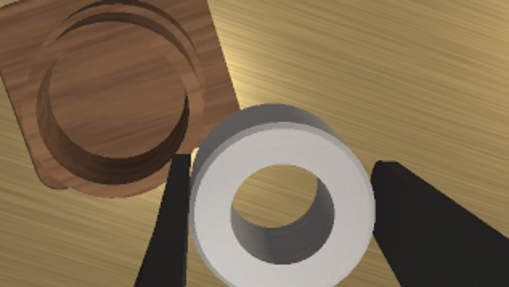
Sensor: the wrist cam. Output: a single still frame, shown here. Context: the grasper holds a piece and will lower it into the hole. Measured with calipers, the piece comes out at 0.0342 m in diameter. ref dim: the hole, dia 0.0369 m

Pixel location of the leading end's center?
(271, 183)
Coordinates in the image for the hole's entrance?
(112, 111)
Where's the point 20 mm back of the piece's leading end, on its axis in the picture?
(281, 212)
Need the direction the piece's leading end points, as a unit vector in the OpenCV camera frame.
[0.03, -0.14, 0.99]
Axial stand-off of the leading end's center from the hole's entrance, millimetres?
Can't tell exactly from nearly end-on: roughly 11 to 32 mm. A look from the side would settle it.
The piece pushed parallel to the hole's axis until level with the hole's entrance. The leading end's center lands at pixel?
(255, 148)
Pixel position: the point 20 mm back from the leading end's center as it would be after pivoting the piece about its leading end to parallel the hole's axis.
(287, 216)
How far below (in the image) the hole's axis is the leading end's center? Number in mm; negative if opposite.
9
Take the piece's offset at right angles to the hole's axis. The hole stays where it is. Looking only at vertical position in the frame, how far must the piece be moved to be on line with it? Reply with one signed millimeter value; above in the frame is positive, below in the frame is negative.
+9 mm
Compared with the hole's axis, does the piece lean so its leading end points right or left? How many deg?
Right, 3°
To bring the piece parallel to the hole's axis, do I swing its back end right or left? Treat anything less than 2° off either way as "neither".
Right
